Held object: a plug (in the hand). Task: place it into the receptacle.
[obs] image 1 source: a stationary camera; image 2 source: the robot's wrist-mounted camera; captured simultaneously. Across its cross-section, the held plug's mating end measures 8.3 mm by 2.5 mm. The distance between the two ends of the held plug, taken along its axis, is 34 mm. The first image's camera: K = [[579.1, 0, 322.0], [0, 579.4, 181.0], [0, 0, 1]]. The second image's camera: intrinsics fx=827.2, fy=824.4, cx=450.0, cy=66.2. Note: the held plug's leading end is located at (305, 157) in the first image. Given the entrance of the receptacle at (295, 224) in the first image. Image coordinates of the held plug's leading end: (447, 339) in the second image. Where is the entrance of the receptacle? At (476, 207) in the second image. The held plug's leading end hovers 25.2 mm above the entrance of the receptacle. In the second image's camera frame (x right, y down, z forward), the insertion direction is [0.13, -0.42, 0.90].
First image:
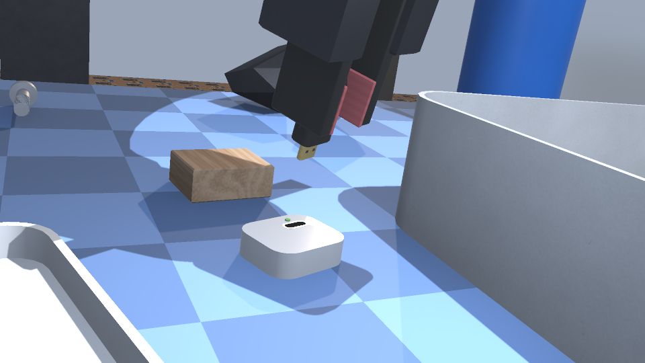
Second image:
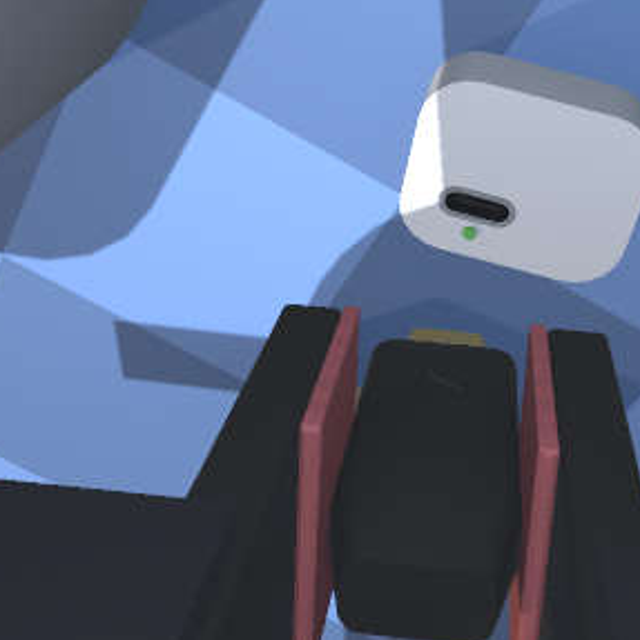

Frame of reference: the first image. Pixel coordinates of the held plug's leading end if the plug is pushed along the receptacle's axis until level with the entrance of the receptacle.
(296, 224)
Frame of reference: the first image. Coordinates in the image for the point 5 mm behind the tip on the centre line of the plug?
(309, 144)
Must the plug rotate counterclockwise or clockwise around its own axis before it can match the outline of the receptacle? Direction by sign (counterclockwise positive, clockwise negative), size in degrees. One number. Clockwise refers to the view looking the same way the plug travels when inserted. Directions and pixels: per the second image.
-9.8
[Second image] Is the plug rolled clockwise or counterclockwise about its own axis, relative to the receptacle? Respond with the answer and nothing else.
counterclockwise
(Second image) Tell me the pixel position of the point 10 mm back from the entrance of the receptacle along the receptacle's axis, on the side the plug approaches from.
(468, 252)
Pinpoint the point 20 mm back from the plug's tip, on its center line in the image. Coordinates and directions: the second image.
(432, 465)
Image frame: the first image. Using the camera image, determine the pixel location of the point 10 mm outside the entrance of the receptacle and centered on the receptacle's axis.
(298, 198)
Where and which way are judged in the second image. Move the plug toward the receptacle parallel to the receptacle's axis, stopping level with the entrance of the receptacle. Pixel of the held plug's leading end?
(472, 206)
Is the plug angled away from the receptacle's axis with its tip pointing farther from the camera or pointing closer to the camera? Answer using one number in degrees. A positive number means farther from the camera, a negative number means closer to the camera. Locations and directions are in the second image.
13.5
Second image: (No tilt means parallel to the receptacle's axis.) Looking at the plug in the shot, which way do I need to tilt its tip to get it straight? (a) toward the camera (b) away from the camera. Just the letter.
a
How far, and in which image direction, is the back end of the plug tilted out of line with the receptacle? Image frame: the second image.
2.2° to the right
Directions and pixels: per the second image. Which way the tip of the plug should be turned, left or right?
It should be turned to the right.
